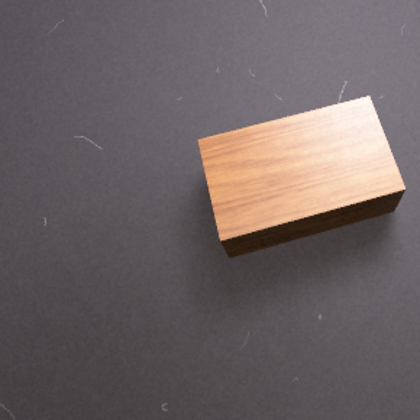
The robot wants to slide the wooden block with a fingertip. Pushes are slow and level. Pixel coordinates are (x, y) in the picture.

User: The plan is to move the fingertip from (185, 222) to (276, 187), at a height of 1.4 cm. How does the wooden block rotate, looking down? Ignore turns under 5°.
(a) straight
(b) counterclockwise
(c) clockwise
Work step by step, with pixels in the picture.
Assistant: In the picture, it goes mostly right.
The center of mass is at (299, 177).
The push's line passes through the center of mass.
Pushing right, through the center of mass, slides it with almost no turn.
Answer: a
